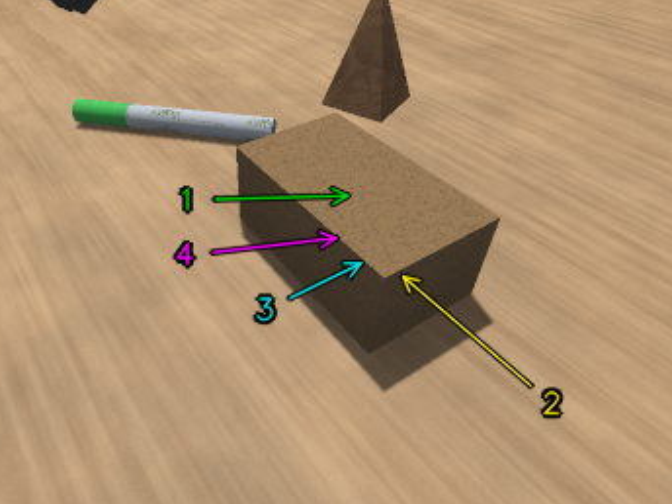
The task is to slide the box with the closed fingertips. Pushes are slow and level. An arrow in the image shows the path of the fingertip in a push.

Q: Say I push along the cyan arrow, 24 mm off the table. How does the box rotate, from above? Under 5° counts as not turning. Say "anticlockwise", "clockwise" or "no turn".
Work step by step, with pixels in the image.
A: The push goes from (289, 298) to (360, 263).
In the image, it goes mostly right.
The center of mass is at (350, 217).
The push's line passes below the center of mass.
Pushing right, below the center of mass, turns it counterclockwise.
Answer: anticlockwise
